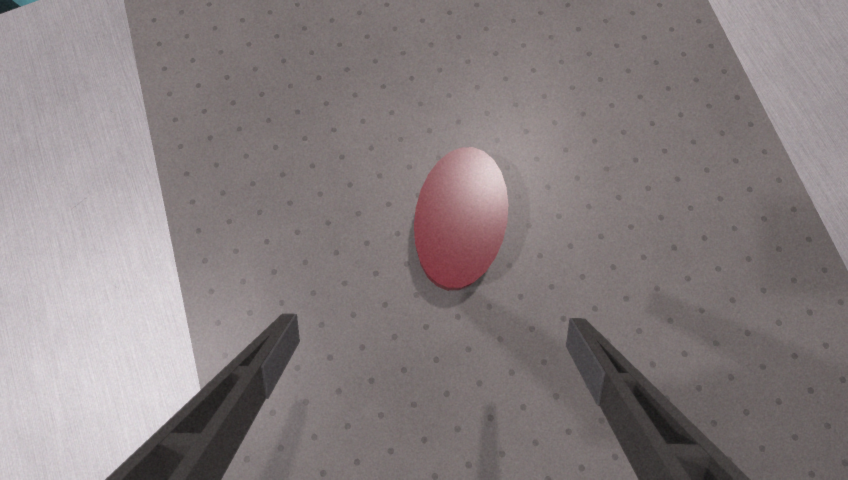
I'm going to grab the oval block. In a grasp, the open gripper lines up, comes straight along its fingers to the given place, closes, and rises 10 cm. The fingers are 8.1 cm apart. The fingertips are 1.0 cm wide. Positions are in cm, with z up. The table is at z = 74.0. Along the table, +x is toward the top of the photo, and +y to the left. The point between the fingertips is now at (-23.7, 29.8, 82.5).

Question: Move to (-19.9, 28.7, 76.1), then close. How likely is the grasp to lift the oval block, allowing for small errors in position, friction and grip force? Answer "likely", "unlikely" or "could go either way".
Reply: could go either way
